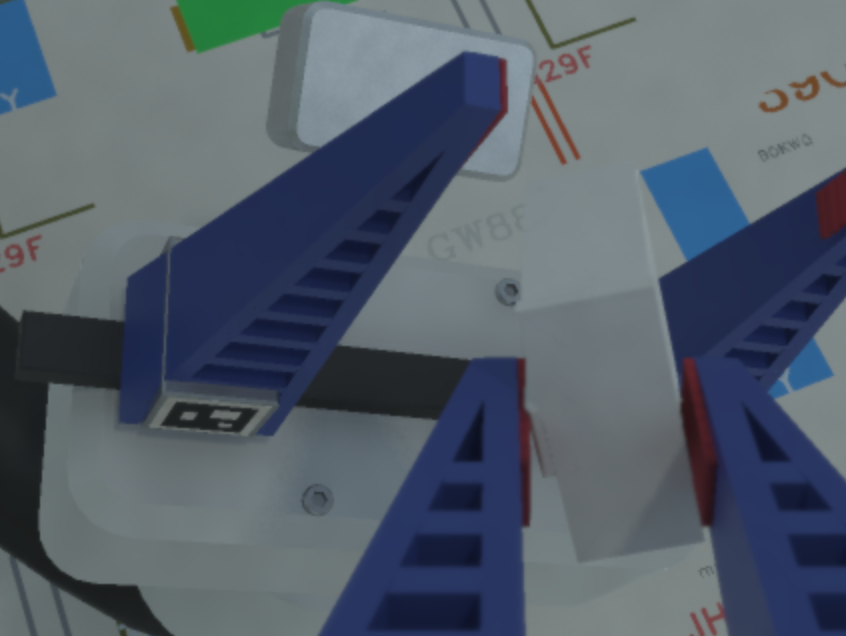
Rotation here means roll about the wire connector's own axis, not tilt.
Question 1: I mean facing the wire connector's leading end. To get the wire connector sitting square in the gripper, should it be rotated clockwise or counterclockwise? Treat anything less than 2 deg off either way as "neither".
counterclockwise

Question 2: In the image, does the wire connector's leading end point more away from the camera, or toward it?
away

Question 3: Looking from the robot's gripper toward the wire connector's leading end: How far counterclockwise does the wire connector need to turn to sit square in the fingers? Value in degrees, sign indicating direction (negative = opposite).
-13
